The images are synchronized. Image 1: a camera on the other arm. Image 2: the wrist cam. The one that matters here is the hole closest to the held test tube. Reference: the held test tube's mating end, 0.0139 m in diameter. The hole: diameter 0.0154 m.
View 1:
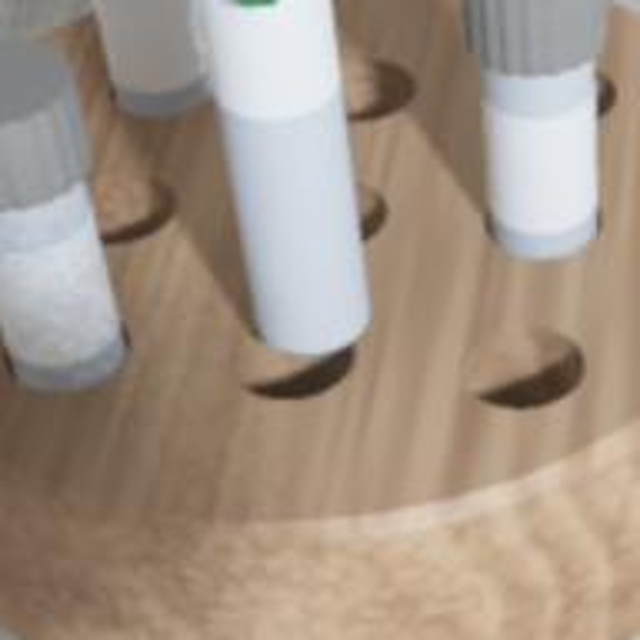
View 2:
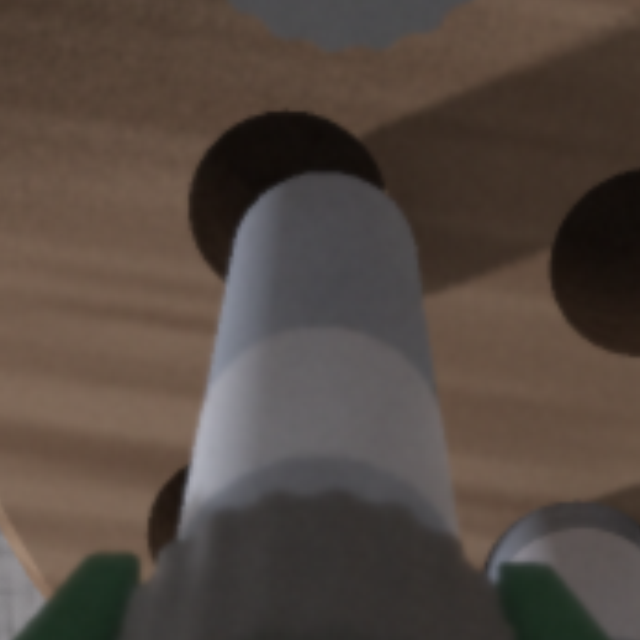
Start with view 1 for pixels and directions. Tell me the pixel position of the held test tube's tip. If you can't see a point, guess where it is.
x=313, y=321
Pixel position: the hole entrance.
x=293, y=358
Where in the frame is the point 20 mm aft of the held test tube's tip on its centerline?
x=293, y=188
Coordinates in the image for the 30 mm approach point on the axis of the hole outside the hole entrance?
x=259, y=155
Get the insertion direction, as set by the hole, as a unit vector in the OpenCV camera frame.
[0.03, 0.65, 0.76]
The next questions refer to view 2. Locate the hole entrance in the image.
x=287, y=209
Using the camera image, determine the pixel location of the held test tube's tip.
x=324, y=258
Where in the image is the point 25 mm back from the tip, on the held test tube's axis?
x=322, y=381
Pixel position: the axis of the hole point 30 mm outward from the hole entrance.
x=274, y=348
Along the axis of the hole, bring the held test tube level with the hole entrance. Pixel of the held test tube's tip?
x=324, y=245
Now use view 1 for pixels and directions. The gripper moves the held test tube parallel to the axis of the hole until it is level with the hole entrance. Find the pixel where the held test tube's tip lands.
x=316, y=341
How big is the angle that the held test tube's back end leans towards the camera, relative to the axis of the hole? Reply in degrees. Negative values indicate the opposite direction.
0
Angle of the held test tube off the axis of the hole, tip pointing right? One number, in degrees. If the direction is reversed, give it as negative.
0
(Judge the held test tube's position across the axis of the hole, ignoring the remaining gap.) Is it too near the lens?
No
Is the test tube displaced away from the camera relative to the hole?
Yes
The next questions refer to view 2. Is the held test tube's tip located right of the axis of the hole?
yes
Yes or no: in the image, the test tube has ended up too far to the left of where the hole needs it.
No
